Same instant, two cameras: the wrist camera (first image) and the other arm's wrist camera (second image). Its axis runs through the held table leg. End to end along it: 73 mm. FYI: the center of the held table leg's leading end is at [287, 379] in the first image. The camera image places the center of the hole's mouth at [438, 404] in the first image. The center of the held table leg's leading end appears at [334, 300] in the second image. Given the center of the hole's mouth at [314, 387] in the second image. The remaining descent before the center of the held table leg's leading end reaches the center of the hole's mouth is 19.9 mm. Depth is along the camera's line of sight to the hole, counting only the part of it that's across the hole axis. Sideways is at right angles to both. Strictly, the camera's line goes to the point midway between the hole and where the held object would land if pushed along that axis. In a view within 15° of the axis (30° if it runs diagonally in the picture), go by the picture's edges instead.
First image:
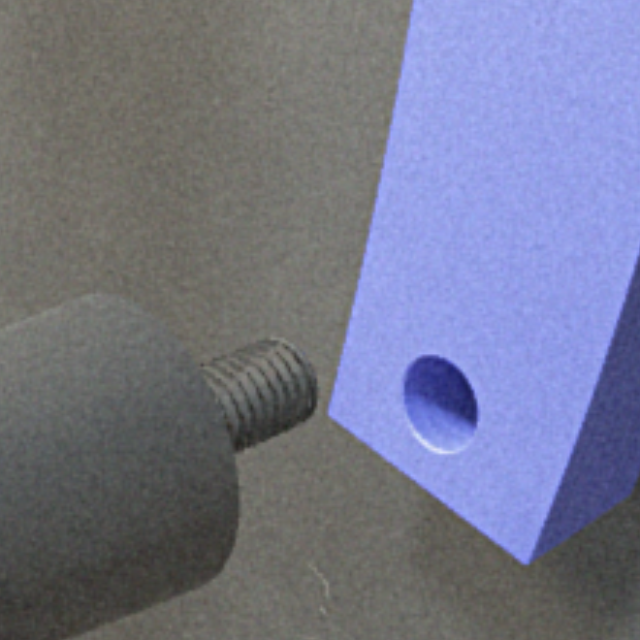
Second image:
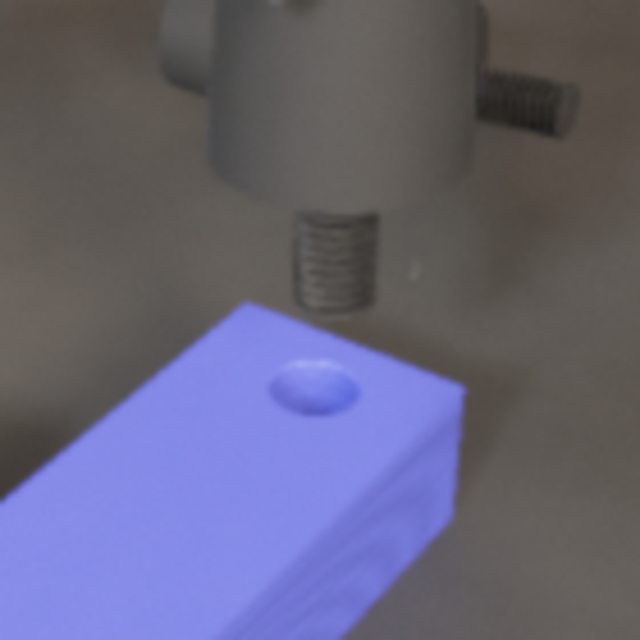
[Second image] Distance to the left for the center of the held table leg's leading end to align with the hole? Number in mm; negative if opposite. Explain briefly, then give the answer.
Tip at [334, 300], hole at [314, 387]
Gap along the axis ≈ 19.9 mm
Pushed straight in, it lands at [328, 431]
Its miss has a component of 16.3 px to the right
Scale that way ≈ 7.94 px/mm
Offset = 16.3 / 7.94 = 2.1 mm
Final answer: +2.1

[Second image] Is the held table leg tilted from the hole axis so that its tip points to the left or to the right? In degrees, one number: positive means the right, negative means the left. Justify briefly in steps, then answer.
Tip at [334, 300]
30 mm back along its center line: [341, 71]
If it were straight, that would be at [343, 75]
The difference has a component of 2.5 px to the left
At about 9.18 px/mm, that's 2.5 / 9.18 = 0.3 mm
Its tail end leans asin(0.3 / 30) = 1° that way, so its tip points to the right
Final answer: +1

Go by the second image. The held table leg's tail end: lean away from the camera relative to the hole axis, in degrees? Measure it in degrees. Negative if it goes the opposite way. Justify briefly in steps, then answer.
Tip at [334, 300]
30 mm back along its center line: [341, 71]
If it were straight, that would be at [343, 75]
The difference has a component of 4.4 px further from the camera
At about 4.2 px/mm, that's 4.4 / 4.2 = 1.0 mm
Its tail end leans asin(1.0 / 30) = 2° that way, so its tip points nearer to the camera
Final answer: +2

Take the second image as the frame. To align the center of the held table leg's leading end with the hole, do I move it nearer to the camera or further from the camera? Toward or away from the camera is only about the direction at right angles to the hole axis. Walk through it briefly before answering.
The second image: tip at [334, 300], hole at [314, 387]
The first image: tip at [287, 379], hole at [438, 404]
Let g be the gap along the axis, d the offset away from the second image's camera, and s the offset to the right in the second image
s ≈ 2.1 mm
In the second image it looks 10.5 mm out along the axis: 0.8 g + 0.6 d = 10.5
In the first image it looks -9.1 mm across the axis (down is positive): 0.94 d - 0.33 s = -9.1
Solving: g = 19.8 mm, d = -8.9 mm
Final answer: Further
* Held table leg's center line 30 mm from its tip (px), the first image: [49, 478]
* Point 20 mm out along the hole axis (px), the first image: [314, 462]
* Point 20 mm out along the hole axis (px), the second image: [318, 258]
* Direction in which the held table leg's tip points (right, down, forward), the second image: [0.05, 0.84, 0.53]
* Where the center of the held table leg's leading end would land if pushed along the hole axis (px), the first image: [411, 330]

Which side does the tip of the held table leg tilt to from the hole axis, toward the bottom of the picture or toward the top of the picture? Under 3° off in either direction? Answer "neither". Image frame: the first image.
neither
